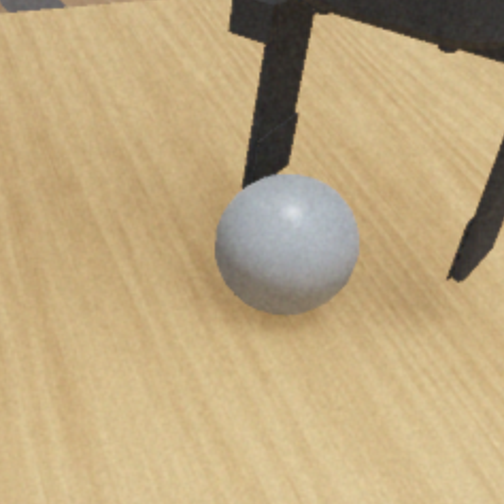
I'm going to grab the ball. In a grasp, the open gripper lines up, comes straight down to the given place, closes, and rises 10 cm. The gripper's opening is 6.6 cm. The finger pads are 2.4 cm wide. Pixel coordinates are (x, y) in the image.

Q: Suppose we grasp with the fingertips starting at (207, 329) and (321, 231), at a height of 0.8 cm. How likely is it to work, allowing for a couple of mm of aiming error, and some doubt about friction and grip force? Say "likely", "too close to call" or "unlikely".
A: likely
